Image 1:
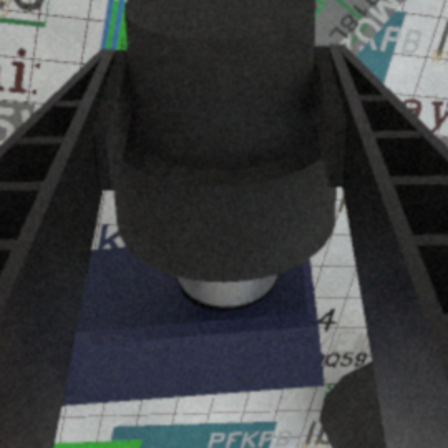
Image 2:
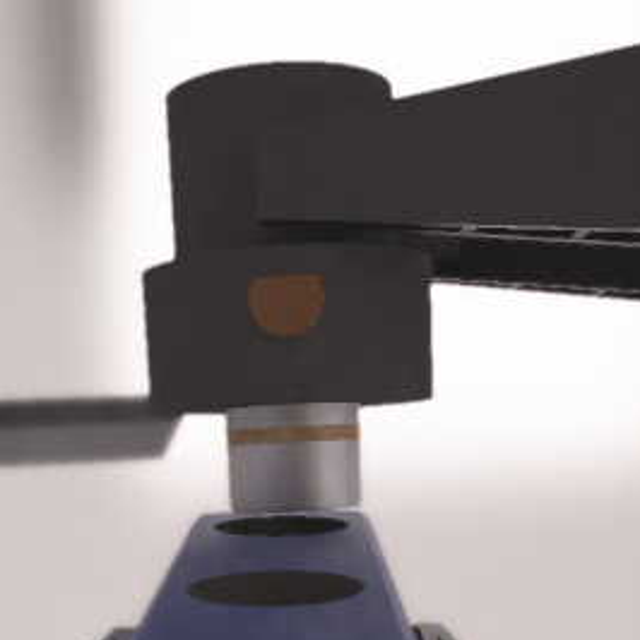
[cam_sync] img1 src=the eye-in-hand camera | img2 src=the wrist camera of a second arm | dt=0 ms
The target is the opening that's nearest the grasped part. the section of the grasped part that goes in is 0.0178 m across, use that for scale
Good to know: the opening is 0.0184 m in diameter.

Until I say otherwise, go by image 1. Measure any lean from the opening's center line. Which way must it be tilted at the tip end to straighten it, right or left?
right
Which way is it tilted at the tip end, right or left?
left
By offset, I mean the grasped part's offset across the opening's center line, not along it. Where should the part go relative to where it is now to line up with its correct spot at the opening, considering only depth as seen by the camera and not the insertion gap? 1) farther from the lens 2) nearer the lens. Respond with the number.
1
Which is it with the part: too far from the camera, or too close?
Too close to the camera, 2.0 mm.
